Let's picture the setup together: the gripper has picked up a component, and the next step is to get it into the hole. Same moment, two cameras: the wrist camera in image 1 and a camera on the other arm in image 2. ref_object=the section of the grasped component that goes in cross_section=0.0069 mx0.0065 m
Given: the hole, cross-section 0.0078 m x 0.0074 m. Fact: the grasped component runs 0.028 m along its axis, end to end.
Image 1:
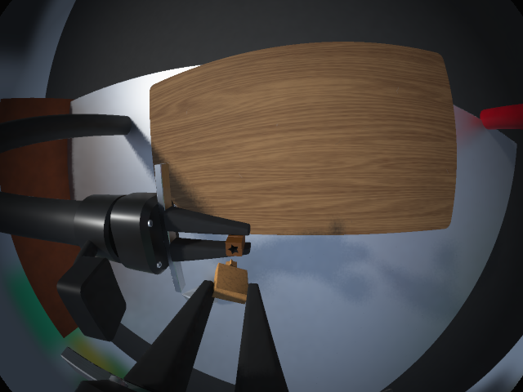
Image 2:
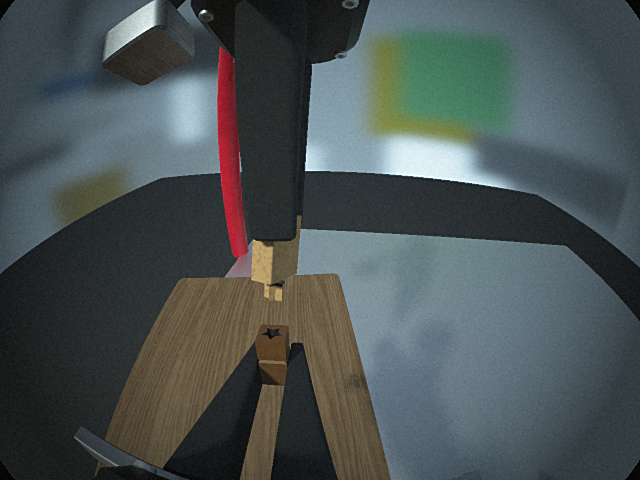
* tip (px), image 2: (274, 298)
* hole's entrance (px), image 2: (272, 333)
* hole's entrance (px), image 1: (233, 249)
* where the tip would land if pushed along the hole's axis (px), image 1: (234, 251)
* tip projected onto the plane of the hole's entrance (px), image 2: (277, 332)
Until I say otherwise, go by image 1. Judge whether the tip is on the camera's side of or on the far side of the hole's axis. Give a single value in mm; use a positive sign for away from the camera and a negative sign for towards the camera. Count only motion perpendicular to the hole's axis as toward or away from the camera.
2
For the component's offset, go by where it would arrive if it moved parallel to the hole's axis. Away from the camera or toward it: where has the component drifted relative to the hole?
Away from it
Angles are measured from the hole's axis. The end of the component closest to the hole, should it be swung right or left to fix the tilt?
It should be swung right.
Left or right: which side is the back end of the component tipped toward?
Right
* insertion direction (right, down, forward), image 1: [0.02, -0.23, 0.97]
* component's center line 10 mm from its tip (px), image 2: (275, 269)
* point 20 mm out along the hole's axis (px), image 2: (267, 282)
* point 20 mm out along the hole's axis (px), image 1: (228, 265)
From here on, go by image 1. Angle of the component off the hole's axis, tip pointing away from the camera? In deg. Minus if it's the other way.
-3
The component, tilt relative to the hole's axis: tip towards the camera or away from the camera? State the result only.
towards
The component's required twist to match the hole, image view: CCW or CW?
CCW
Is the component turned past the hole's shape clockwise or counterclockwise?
clockwise
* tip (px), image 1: (231, 263)
